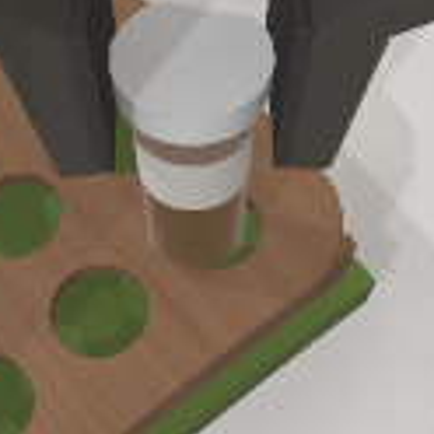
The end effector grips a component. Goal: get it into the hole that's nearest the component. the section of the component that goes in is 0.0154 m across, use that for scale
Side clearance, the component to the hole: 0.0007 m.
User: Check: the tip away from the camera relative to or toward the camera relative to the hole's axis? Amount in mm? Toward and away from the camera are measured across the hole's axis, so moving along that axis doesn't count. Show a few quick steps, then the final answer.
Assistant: Tip at [195, 234], hole at [212, 224]
Gap along the axis ≈ 1.6 mm
Pushed straight in, it lands at [196, 237]
Its miss has a component of 12.6 px toward the camera
Scale that way ≈ 5.24 px/mm
Offset = 12.6 / 5.24 = 2.4 mm
=> 2.4 mm toward

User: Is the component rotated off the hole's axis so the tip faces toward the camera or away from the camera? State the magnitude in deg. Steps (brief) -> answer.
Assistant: If it were straight, the component would be seen about 24° from end-on
It's seen about 24° from end-on
Its tail end leans 24 - 24 = 0°
=> 0°

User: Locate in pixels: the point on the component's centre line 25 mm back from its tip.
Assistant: [194, 163]

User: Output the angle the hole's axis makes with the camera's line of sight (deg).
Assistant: 25
